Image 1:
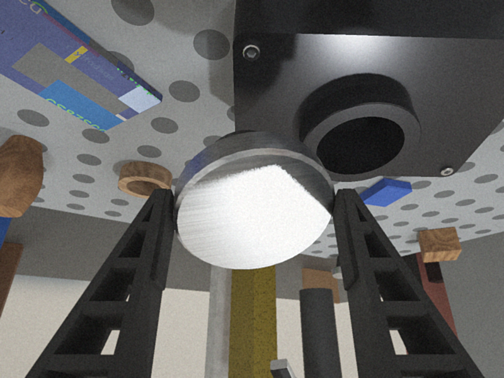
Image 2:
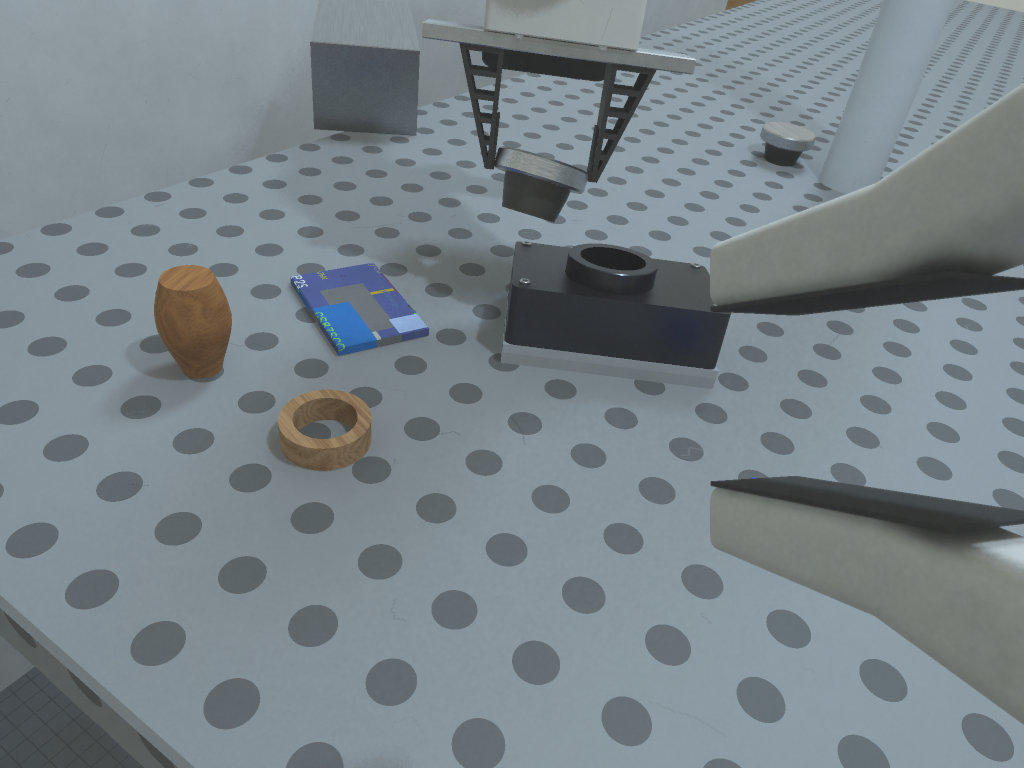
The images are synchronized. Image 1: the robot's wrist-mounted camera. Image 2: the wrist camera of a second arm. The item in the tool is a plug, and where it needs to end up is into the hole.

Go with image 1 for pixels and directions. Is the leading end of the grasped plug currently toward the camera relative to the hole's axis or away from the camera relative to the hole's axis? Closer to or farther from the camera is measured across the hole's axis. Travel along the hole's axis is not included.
toward
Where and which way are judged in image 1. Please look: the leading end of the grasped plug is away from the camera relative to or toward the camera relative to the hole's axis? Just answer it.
toward
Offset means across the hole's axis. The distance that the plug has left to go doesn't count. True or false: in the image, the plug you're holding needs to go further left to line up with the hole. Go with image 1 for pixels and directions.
False
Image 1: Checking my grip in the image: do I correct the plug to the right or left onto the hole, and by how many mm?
Right, 38.6 mm
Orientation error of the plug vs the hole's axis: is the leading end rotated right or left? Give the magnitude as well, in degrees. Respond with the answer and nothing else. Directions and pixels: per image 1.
left, 13 degrees
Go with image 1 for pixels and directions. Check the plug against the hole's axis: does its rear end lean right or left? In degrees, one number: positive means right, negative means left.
13
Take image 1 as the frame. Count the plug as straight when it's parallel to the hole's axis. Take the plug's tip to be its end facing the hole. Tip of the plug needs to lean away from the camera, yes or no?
No
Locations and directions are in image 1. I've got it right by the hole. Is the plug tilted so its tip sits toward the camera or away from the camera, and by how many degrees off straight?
Tip away from the camera, 13°
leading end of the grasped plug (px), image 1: (243, 164)
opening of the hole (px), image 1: (359, 148)
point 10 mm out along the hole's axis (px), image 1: (364, 170)
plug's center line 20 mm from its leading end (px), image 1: (254, 207)
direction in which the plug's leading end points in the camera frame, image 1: [-0.17, -0.63, 0.76]
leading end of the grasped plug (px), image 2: (528, 214)
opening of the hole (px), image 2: (613, 258)
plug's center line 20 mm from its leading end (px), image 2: (541, 170)
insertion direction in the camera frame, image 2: [-0.12, 0.87, 0.48]
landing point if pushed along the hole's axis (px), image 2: (524, 242)
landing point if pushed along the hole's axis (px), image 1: (244, 134)
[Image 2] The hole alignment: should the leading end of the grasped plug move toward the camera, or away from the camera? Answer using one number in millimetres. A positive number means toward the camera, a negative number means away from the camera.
2.2
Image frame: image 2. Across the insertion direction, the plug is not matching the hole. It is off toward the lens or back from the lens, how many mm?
Back from the lens, 2.2 mm.
